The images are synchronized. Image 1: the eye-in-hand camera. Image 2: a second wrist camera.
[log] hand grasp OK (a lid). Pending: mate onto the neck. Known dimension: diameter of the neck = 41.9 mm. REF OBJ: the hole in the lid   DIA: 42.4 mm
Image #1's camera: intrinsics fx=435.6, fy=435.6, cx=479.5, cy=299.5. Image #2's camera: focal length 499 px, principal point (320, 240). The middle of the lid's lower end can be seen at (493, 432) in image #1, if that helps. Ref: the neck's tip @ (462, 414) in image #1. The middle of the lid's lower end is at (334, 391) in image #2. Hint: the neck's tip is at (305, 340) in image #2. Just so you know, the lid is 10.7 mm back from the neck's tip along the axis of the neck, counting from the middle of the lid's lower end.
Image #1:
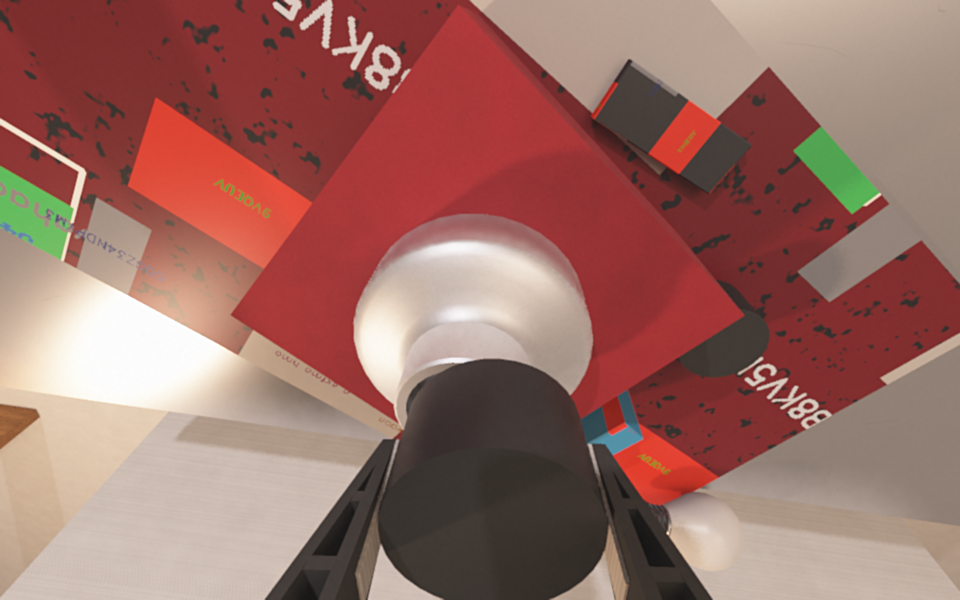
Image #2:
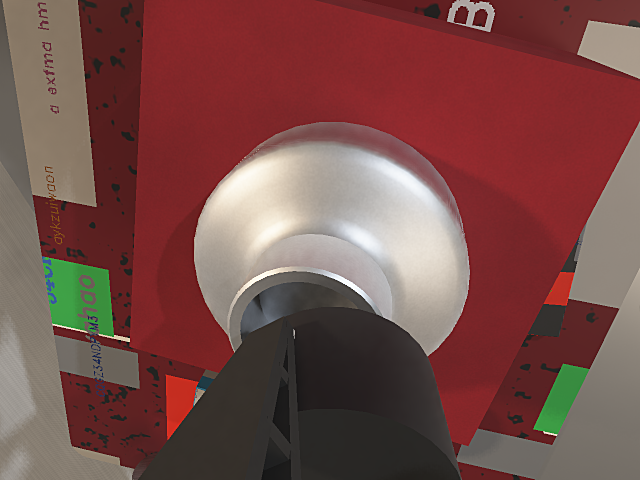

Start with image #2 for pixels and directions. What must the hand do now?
Swing the lid's back end 7 degrees left and 4 degrees away from the camera, pivoting on its leading end. Shift the lid 10.0 mm left and 3.7 mm toward the camera. Then slide it straight on.
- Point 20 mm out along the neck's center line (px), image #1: (455, 472)
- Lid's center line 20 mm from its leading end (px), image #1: (492, 492)
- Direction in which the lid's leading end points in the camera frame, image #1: [0.04, -0.40, 0.91]
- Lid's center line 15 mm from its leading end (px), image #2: (333, 440)
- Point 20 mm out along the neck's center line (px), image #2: (287, 397)
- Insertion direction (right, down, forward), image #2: [0.17, -0.44, 0.88]
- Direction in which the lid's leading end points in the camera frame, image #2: [0.04, -0.40, 0.91]
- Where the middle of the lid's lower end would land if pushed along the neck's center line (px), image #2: (340, 361)
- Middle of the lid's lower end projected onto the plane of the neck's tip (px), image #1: (494, 403)
